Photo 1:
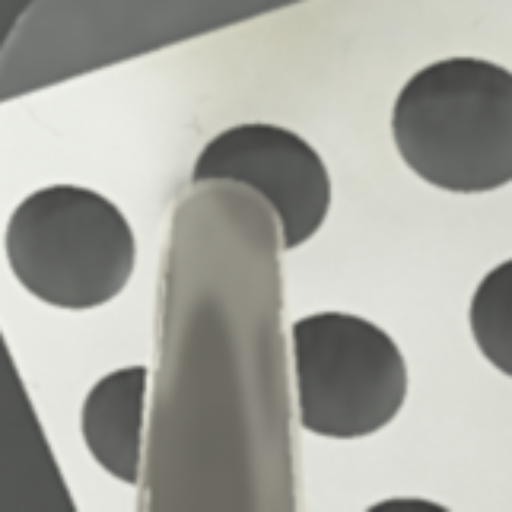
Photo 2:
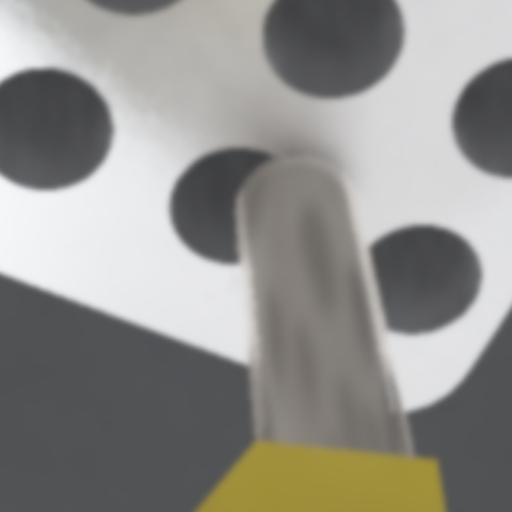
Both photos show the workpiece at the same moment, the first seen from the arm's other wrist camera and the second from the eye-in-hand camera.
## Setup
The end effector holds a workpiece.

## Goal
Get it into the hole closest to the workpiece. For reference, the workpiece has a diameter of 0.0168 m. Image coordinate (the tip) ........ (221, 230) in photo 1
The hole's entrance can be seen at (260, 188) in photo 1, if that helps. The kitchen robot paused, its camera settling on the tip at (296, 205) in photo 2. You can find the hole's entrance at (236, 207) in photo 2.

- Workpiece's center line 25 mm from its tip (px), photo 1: (221, 340)
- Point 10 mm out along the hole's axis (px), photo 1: (260, 224)
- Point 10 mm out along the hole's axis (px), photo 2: (239, 245)
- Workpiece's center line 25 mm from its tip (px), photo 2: (310, 298)
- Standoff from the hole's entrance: 0.04 cm
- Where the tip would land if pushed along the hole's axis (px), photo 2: (296, 204)
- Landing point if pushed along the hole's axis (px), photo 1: (221, 229)

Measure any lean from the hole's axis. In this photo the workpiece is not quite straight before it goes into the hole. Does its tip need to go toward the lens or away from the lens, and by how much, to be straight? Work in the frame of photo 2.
Toward the lens, 2°

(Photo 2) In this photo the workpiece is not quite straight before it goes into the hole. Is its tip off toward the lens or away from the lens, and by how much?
Away from the lens, 2°

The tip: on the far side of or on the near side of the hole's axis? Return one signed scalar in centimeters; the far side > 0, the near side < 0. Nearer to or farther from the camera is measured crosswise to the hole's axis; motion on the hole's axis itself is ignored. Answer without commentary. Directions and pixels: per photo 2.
+0.05
